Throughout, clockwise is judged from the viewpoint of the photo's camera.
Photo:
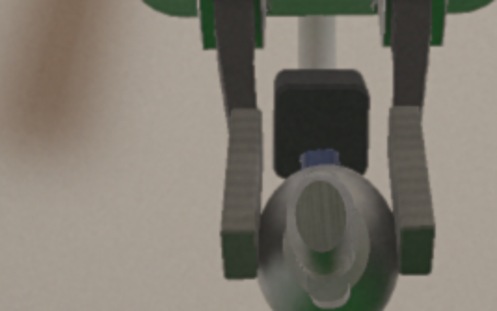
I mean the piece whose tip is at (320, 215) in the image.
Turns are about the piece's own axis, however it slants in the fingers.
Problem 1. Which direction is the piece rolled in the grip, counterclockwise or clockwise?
counterclockwise

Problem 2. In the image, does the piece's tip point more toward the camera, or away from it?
toward
